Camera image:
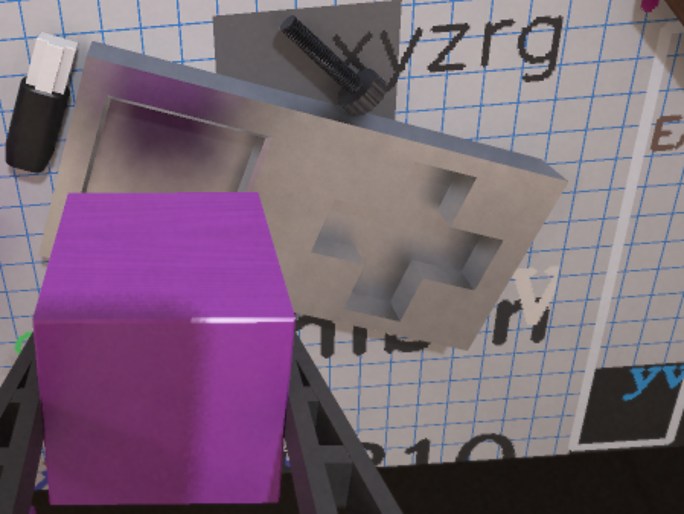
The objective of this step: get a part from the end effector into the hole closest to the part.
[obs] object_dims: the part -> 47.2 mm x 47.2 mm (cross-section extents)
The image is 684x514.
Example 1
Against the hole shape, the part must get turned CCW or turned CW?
CW

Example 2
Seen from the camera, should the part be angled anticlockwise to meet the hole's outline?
No

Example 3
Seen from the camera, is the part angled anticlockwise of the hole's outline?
Yes

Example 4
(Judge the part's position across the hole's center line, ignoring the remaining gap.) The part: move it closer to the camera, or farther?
Closer

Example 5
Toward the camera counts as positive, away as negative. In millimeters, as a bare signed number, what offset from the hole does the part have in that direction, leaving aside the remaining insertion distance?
-5

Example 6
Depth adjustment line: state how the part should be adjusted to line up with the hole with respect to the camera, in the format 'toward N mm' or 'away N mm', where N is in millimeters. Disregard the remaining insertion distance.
toward 5 mm

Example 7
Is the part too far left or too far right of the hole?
left

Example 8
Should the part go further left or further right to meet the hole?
right

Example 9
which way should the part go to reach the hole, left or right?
right
